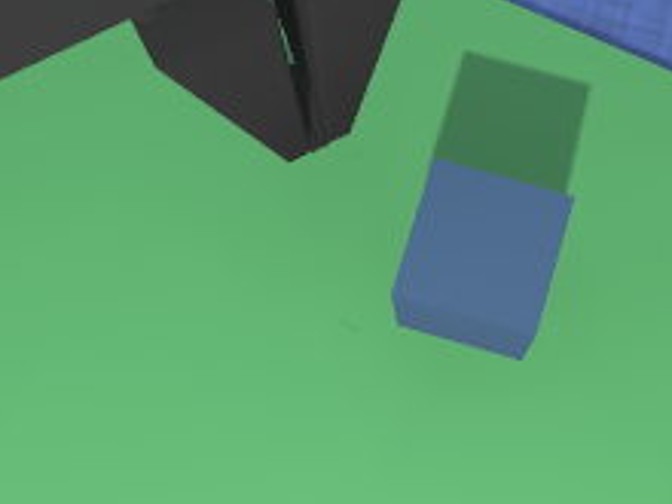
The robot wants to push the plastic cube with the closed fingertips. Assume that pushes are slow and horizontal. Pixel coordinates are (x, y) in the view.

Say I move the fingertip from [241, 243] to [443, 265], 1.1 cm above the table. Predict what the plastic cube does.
It slides along with almost no turn.
